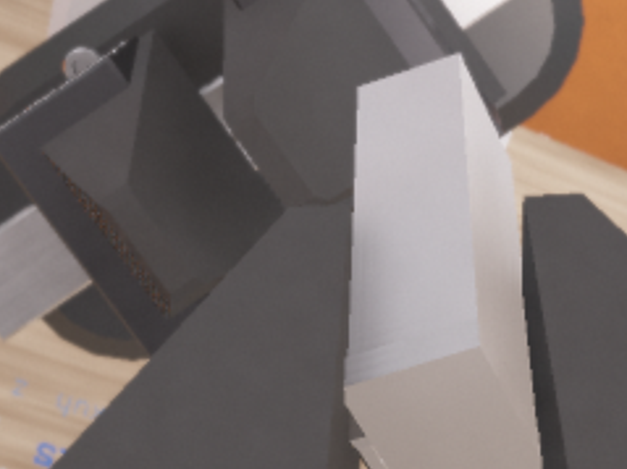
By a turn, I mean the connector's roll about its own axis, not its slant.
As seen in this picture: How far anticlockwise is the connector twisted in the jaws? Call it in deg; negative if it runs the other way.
+19.7

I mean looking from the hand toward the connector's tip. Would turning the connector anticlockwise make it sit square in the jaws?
no
